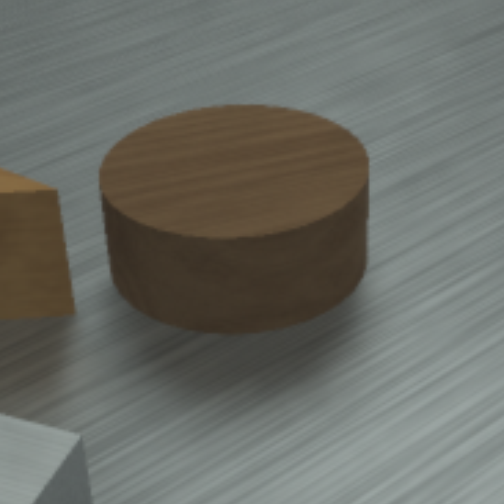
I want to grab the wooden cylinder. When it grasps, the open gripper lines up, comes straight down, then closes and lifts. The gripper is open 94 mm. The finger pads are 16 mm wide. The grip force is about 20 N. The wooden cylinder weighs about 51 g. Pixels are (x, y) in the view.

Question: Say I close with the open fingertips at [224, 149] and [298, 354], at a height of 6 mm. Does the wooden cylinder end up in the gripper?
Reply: Yes.
